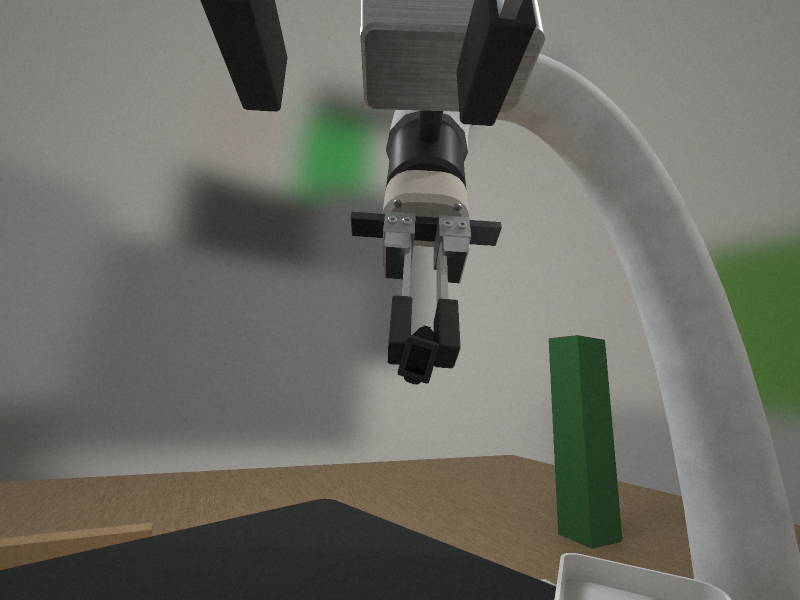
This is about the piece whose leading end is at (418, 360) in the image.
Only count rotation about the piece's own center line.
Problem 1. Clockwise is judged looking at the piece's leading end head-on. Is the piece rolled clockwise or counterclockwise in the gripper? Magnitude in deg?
12.3° clockwise
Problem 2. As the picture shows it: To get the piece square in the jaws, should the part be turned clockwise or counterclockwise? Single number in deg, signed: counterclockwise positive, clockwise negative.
12.3
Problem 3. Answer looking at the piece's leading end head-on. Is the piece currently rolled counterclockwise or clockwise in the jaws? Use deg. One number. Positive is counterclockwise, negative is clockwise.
-12.3
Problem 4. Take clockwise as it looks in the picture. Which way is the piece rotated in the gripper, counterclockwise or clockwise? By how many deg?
12.3° clockwise
